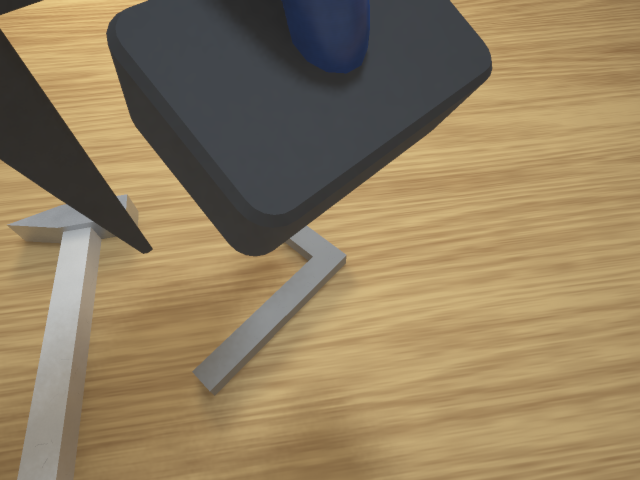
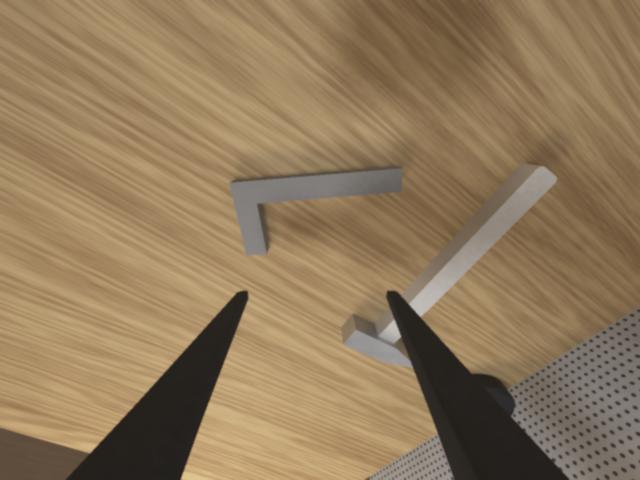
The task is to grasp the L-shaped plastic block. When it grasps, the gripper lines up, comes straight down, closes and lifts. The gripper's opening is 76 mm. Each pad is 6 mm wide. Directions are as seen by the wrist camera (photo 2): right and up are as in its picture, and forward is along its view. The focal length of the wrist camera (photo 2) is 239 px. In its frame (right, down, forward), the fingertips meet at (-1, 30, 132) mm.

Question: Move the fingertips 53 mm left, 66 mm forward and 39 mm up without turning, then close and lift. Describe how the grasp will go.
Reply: It's held firmly, and lifts cleanly.

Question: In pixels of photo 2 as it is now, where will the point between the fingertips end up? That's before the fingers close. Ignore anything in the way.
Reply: (254, 229)

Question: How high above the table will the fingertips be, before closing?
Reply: 4 mm

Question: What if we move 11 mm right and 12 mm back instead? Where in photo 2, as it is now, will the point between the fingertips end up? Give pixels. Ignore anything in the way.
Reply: (340, 299)

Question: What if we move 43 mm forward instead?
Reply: (318, 280)

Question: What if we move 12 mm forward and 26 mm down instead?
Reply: (317, 333)

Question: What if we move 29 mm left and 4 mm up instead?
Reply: (264, 287)

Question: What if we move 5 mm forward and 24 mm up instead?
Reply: (317, 249)

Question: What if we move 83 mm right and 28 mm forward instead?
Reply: (443, 284)

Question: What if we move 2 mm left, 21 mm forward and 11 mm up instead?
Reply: (315, 269)

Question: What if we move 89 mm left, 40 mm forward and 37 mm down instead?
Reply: (193, 332)
